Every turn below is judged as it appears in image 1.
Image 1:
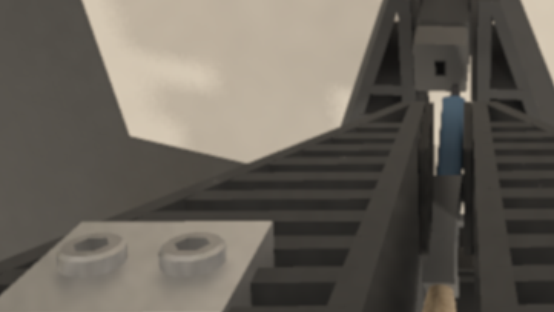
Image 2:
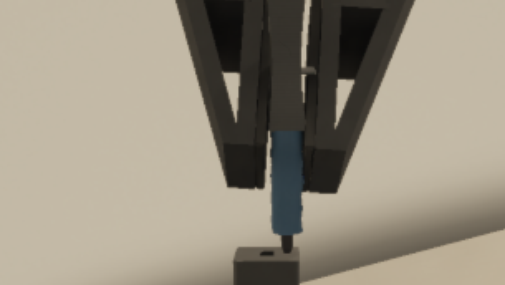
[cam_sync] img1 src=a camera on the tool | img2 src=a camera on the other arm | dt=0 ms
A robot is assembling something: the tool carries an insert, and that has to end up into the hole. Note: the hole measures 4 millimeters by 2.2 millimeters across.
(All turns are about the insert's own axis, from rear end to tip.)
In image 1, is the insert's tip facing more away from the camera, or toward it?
Away
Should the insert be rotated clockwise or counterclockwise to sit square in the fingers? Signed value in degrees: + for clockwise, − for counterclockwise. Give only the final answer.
+5
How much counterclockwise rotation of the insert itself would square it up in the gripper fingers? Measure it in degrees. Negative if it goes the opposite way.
-5
